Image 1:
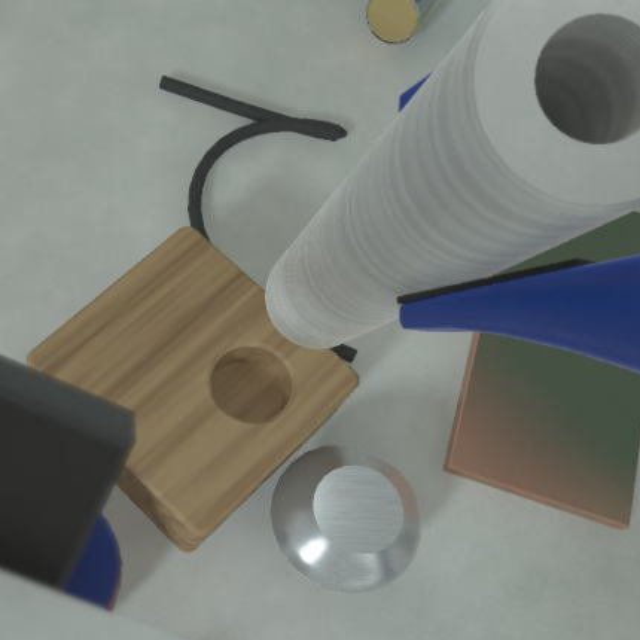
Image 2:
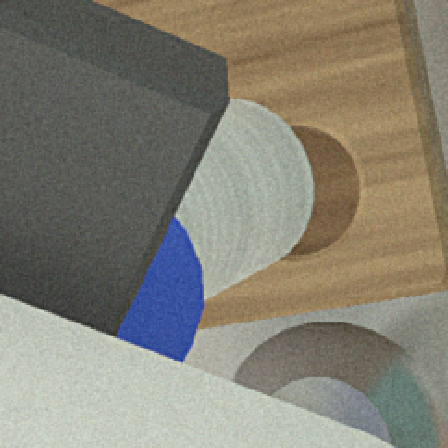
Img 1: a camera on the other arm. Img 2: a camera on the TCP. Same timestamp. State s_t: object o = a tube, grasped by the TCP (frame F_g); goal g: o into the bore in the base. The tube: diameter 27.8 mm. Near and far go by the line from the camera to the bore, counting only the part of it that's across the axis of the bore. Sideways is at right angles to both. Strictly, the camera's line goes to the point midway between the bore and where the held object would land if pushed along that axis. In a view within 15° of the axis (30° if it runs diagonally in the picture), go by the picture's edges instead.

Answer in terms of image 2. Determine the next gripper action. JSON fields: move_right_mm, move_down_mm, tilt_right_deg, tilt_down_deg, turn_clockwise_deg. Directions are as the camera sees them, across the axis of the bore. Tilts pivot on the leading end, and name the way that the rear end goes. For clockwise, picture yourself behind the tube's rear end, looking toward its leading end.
{"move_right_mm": -3.4, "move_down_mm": -4.0, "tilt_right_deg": 12, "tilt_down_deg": -14, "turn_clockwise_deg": 0}
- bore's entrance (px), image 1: (252, 381)
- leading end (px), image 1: (318, 295)
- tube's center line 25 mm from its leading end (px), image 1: (349, 271)
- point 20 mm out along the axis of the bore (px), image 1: (265, 356)
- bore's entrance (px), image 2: (294, 189)
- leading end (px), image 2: (233, 184)
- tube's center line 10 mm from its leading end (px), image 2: (203, 195)
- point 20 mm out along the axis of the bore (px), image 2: (272, 181)
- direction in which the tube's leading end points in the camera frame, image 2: [0.48, -0.11, 0.87]
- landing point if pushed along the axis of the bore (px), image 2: (310, 207)
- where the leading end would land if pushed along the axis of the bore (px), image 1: (267, 385)
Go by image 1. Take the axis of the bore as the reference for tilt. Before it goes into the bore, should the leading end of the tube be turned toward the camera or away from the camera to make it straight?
toward
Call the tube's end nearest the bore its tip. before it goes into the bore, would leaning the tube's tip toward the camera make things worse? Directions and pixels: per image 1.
no
